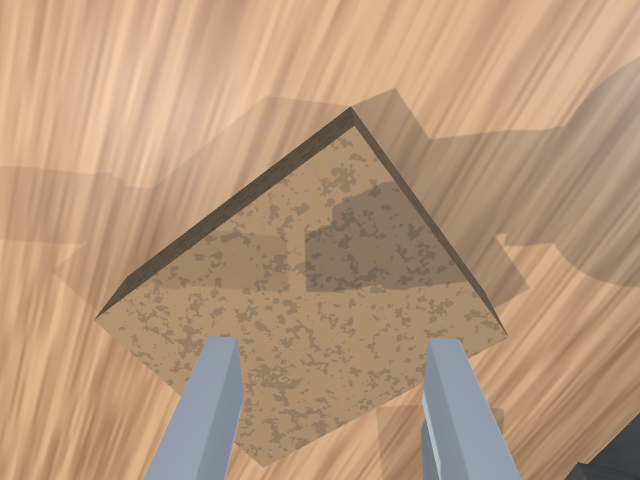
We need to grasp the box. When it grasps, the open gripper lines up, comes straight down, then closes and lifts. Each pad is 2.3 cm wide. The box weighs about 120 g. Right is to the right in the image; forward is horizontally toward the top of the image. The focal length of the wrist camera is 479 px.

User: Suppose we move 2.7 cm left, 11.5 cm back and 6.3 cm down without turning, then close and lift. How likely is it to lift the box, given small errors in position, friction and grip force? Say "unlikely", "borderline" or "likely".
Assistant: unlikely

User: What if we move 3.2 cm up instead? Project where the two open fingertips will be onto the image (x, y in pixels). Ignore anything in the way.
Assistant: (215, 469) and (450, 473)

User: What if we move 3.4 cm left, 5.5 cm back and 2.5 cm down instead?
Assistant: (174, 438) and (309, 440)

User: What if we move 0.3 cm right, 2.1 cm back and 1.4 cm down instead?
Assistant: (262, 392) and (420, 394)

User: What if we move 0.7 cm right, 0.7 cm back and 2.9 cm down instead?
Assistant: (278, 328) and (429, 329)

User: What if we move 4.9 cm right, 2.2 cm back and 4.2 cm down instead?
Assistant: (394, 341) and (531, 342)

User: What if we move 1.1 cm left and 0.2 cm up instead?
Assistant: (200, 372) and (385, 375)

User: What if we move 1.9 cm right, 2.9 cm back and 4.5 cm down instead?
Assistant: (315, 350) and (448, 351)
